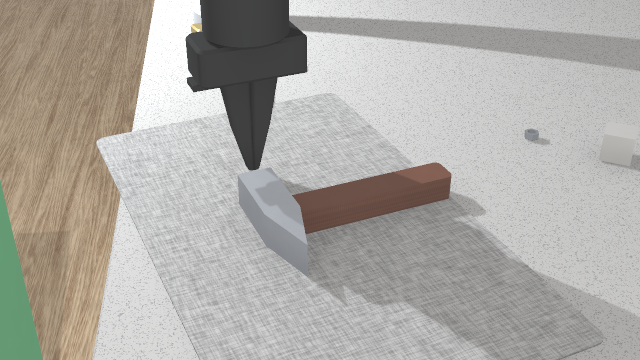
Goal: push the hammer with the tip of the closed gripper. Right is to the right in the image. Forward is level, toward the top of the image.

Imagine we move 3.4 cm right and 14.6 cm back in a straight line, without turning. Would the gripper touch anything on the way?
Yes
